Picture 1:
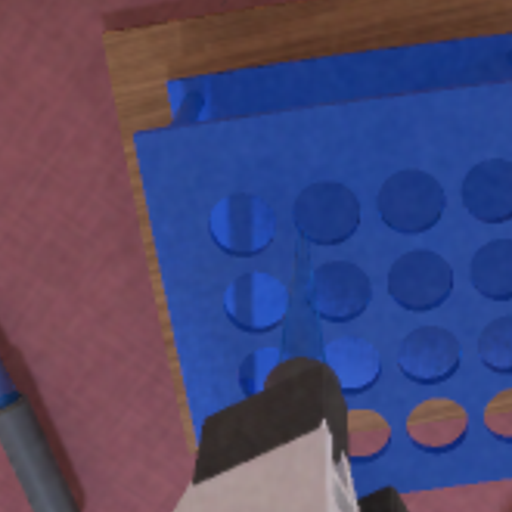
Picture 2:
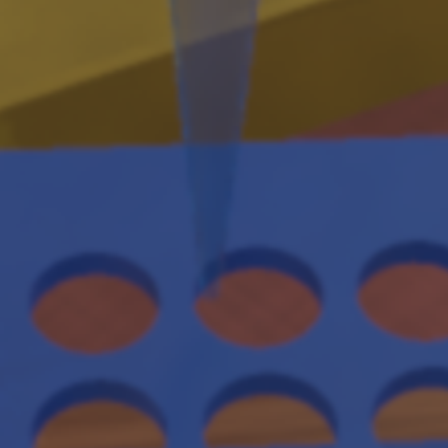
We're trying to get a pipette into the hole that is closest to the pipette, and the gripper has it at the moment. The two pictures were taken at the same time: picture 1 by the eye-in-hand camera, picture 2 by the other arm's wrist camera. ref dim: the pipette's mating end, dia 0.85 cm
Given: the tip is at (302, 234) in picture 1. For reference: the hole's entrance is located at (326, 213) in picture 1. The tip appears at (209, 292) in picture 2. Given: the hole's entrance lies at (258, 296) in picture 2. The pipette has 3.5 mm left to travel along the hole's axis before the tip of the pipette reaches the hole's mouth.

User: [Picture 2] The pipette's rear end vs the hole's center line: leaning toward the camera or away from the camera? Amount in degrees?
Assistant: toward, 8 degrees

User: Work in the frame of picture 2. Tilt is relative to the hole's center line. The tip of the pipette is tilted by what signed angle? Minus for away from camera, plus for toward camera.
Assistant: -8°

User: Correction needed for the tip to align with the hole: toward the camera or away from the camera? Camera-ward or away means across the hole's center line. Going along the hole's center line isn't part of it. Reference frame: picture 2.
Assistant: away

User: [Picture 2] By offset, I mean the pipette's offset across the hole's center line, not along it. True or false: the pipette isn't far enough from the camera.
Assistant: True

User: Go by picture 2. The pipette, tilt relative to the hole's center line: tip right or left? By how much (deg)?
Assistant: 0 degrees

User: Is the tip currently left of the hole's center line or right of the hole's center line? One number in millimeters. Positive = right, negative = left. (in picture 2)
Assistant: -4.8

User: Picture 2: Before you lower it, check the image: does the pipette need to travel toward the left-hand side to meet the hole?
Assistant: No
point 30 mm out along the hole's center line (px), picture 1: (328, 266)
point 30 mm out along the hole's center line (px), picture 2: (268, 69)
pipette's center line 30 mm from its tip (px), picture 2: (212, 96)
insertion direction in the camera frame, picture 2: [-0.01, 0.52, 0.86]
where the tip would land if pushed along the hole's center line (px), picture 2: (209, 316)
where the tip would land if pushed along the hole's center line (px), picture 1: (302, 228)

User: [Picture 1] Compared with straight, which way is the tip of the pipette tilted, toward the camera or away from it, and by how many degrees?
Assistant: Toward the camera, 8°
